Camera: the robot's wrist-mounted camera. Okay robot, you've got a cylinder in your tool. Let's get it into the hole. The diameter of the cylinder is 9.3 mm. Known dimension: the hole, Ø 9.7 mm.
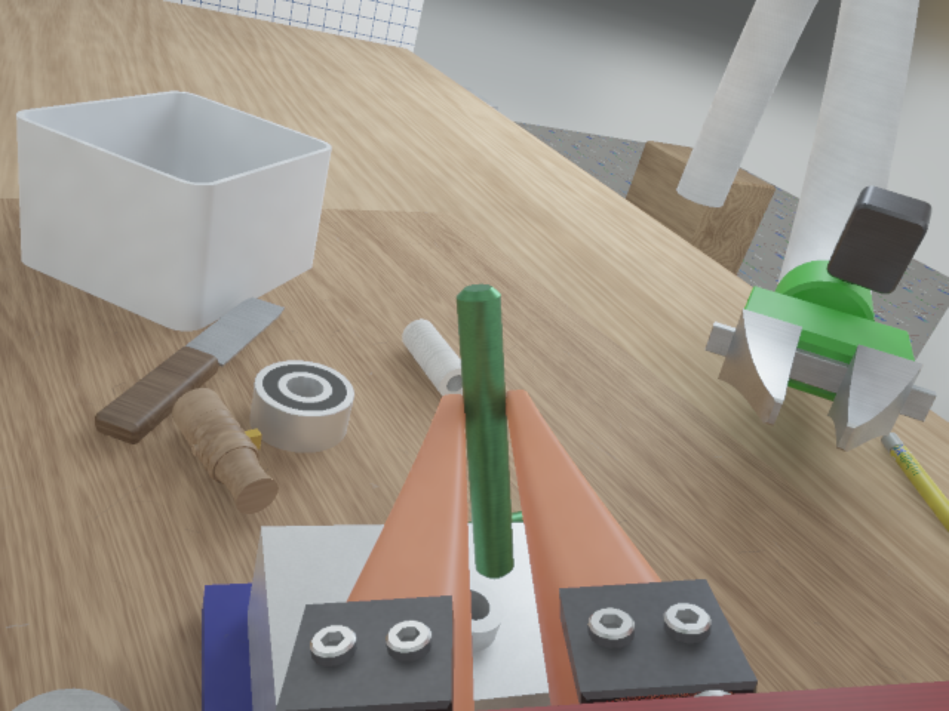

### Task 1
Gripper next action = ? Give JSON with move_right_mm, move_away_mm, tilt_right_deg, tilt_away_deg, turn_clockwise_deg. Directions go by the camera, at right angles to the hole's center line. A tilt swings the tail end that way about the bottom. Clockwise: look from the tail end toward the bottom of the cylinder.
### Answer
{"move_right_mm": -2.6, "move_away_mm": 1.8, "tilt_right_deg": 20, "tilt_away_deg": -5, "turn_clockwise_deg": 0}

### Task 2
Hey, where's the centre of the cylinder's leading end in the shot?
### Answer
[495, 571]

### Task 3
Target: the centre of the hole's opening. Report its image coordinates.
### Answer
[471, 604]

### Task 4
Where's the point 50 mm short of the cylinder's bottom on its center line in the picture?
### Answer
[483, 375]

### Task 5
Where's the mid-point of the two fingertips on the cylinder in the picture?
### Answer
[484, 402]

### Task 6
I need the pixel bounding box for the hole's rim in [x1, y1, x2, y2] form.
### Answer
[452, 589, 490, 620]

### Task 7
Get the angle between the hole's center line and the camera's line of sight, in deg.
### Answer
45°

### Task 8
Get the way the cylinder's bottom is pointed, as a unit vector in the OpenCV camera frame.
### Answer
[0.06, 0.94, 0.34]

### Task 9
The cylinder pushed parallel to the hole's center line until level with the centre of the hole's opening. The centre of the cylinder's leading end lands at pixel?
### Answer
[479, 613]

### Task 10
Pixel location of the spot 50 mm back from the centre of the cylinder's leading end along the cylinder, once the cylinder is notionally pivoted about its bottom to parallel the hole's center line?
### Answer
[558, 398]
